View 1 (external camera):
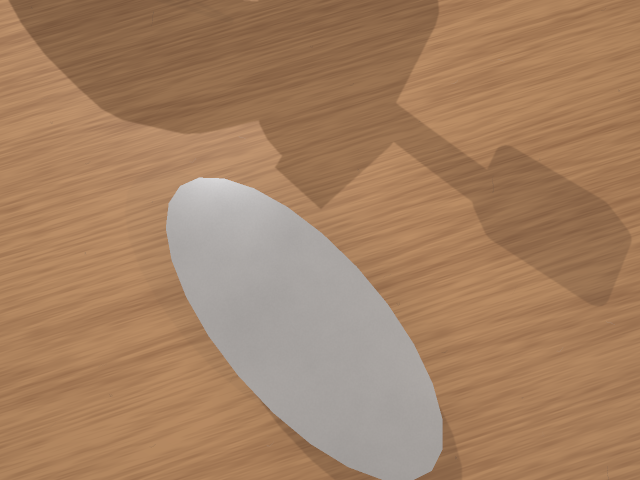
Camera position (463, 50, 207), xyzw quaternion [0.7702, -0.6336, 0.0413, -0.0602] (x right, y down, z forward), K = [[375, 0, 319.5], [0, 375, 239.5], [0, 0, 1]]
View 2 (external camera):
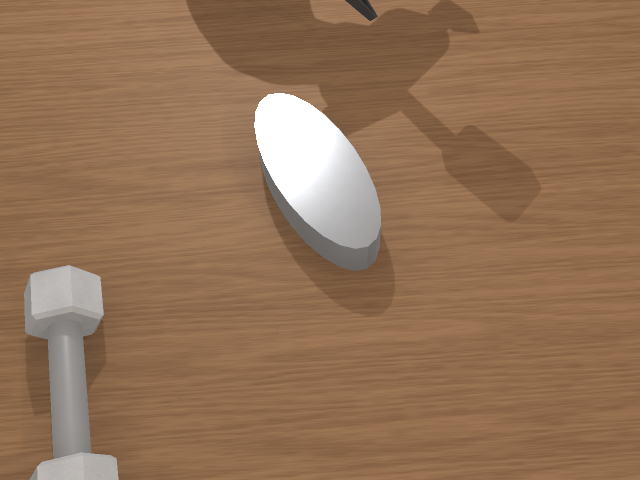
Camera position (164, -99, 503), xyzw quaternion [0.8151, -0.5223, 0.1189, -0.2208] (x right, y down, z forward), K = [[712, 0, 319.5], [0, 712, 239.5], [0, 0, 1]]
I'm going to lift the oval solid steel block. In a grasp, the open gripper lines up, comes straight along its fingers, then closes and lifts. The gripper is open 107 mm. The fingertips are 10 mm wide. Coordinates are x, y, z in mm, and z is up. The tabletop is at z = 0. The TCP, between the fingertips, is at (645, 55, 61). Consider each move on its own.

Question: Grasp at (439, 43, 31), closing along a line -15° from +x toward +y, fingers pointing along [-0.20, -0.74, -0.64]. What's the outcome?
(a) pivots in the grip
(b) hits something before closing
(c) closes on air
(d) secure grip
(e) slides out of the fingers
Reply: e

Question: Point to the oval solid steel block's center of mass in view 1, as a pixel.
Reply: (301, 317)

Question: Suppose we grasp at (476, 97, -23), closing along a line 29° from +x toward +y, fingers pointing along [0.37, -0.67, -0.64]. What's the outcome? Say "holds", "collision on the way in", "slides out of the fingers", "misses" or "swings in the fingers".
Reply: collision on the way in
